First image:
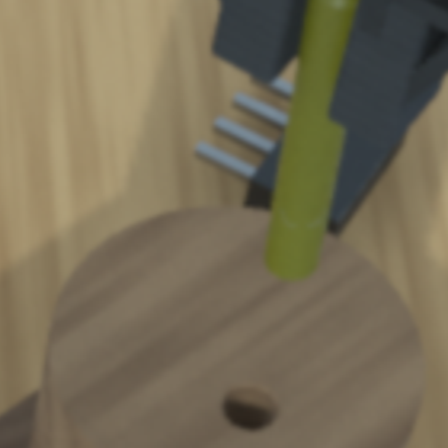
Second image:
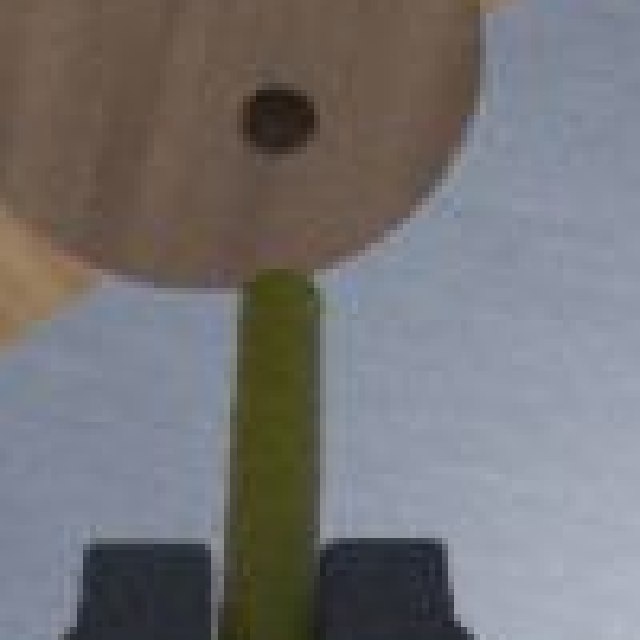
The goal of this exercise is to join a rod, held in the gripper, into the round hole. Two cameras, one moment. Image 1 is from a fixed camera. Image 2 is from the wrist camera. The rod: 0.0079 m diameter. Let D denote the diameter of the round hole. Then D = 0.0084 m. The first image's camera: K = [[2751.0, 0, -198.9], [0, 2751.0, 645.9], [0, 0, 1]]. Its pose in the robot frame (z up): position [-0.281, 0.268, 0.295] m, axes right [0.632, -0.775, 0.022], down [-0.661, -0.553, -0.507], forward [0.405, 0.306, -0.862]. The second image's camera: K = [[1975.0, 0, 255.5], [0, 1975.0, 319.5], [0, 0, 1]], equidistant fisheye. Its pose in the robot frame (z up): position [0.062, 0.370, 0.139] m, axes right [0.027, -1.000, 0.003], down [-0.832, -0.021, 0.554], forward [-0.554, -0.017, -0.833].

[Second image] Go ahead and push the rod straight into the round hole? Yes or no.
No. Tilt the rod's back end 2° right and 3° towards the camera, pivoting on its tip. Then guide it straight in.
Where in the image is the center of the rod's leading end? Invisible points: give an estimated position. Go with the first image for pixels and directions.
(290, 262)
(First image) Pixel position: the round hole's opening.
(250, 406)
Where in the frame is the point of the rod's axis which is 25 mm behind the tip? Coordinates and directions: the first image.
(311, 151)
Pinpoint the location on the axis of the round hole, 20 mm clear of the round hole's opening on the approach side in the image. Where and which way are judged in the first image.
(272, 328)
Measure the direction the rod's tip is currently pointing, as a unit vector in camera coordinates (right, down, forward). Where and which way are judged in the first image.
[0.04, 0.48, 0.87]
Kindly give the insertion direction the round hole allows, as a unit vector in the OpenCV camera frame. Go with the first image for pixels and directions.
[-0.02, 0.51, 0.86]
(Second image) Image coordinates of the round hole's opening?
(277, 121)
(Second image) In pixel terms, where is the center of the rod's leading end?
(281, 296)
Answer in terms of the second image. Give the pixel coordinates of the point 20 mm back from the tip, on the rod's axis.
(276, 433)
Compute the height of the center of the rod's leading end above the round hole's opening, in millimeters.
35
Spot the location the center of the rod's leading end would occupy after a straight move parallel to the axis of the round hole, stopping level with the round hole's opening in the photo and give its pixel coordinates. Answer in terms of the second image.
(277, 120)
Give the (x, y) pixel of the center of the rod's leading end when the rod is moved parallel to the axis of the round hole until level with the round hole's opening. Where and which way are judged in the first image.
(250, 405)
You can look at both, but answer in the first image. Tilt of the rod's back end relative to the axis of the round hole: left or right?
left
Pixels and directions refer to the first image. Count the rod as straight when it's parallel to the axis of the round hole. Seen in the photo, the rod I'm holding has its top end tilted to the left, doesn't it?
Yes
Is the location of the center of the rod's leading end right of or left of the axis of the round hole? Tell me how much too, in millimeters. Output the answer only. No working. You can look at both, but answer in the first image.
0 mm
